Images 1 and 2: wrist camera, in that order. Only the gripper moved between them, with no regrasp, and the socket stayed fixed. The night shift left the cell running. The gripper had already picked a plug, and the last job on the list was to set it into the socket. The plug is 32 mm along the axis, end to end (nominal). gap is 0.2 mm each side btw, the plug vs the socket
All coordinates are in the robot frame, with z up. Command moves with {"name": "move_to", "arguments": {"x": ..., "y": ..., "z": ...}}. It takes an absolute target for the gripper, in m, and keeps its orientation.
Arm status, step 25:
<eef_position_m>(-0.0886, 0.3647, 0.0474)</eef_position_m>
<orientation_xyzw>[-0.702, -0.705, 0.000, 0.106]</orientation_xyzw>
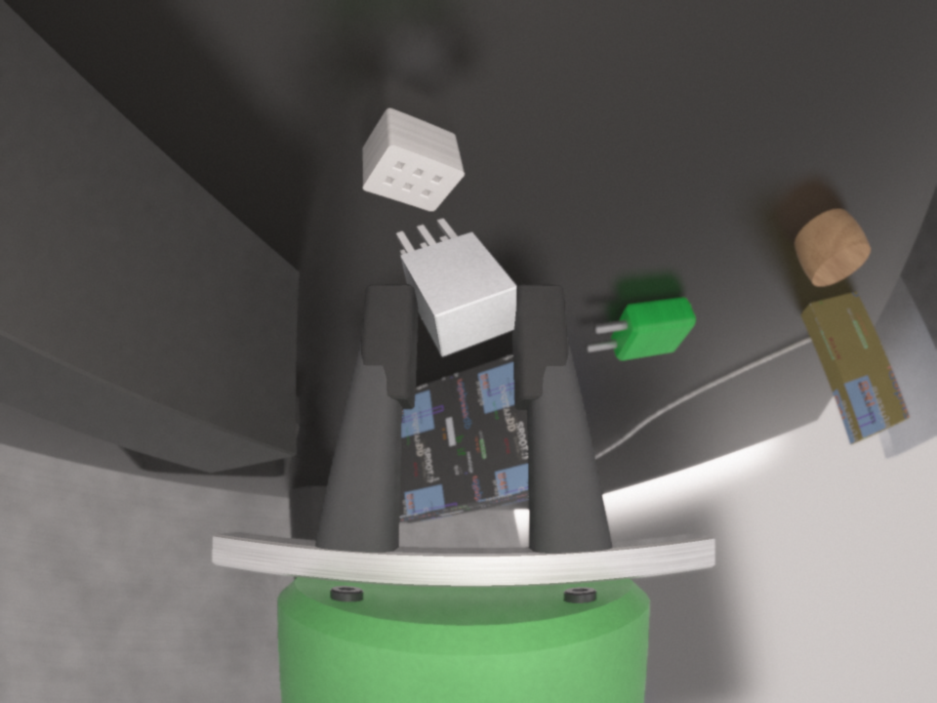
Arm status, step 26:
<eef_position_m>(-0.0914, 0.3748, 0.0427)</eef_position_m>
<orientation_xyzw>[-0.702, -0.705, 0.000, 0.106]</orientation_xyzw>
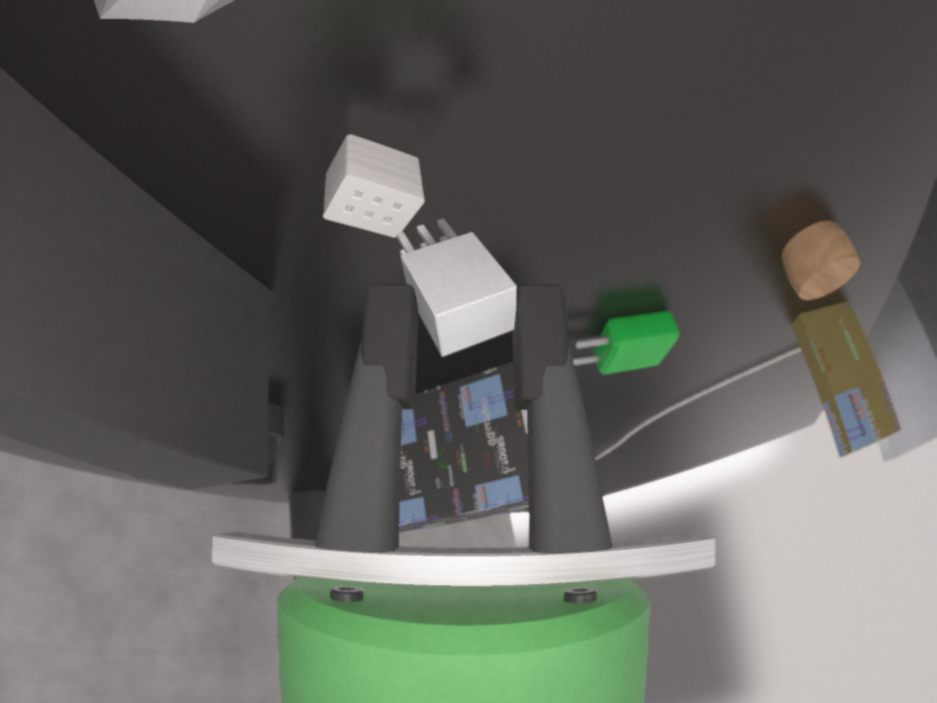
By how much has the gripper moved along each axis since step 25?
(-0.0028, 0.0101, -0.0047)

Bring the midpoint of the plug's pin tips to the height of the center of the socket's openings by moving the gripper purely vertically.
{"name": "move_to", "arguments": {"x": -0.0914, "y": 0.3748, "z": 0.0368}}
